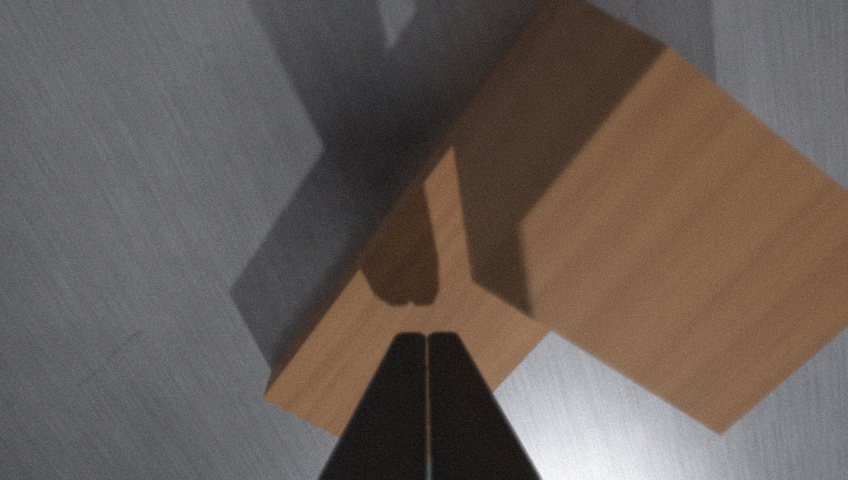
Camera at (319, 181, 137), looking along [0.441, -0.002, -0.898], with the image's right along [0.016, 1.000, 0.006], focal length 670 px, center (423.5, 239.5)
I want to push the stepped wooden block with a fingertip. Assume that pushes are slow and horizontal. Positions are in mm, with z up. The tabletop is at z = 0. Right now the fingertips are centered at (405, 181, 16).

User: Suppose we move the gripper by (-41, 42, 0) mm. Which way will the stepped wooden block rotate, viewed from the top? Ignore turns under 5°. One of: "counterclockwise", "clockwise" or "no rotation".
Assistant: counterclockwise

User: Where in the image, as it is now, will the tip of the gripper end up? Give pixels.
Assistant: (642, 166)

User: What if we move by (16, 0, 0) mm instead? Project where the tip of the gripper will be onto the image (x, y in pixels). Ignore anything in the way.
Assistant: (427, 404)
